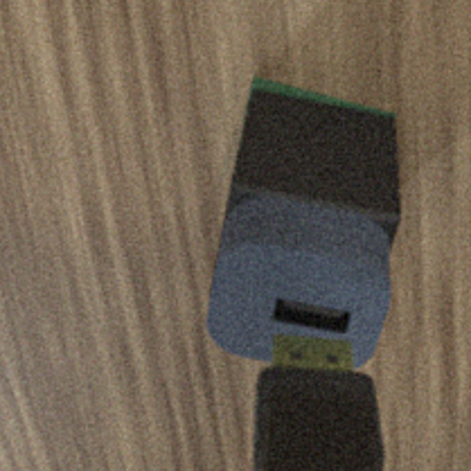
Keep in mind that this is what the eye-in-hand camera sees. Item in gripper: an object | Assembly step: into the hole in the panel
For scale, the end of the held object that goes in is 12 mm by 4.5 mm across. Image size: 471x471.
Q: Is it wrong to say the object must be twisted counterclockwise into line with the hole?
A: Yes
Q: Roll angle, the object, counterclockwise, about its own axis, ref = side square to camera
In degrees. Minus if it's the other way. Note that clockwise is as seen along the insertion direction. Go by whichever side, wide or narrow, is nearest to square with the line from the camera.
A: -10
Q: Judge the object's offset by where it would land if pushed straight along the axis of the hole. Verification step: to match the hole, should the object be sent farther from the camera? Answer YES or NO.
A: NO
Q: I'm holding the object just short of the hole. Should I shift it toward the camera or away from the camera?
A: I should shift it toward the camera.
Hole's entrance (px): (311, 316)
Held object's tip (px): (310, 347)
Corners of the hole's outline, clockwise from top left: (276, 297), (352, 312), (345, 334), (271, 320)
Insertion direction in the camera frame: [0.05, -0.43, 0.90]
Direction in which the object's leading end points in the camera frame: [-0.03, -0.35, 0.93]
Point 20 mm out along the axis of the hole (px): (305, 401)
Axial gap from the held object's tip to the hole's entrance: 6.4 mm
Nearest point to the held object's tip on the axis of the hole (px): (309, 341)
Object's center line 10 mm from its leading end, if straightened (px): (307, 390)
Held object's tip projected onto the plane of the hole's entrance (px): (312, 322)
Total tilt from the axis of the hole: 7°
